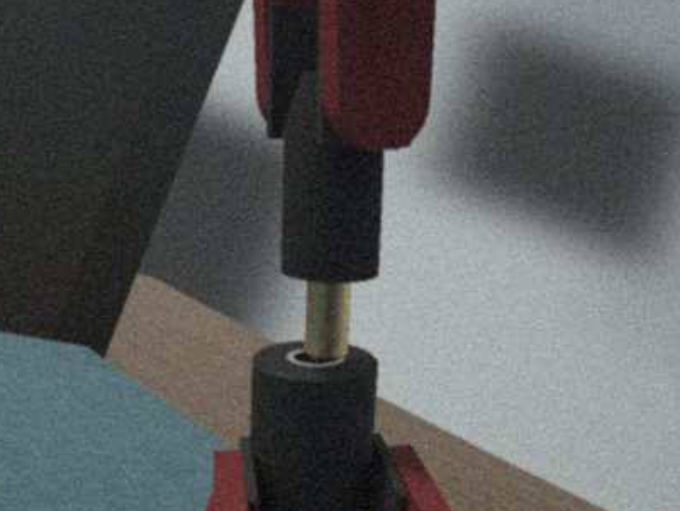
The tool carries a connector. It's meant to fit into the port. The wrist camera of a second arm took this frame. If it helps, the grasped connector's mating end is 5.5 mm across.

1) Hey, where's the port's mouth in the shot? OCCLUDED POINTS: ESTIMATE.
(315, 357)

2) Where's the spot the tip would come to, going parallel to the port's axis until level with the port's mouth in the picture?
(324, 368)

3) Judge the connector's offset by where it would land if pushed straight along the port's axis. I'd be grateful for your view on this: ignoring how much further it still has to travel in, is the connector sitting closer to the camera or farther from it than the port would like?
closer

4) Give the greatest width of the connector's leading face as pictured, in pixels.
30

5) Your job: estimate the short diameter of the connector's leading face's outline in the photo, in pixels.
10

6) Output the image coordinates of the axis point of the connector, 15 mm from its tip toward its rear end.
(330, 239)

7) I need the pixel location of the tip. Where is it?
(325, 357)

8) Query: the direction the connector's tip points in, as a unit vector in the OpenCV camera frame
[-0.01, 0.99, 0.16]

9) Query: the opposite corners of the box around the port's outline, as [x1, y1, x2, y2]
[293, 351, 336, 364]
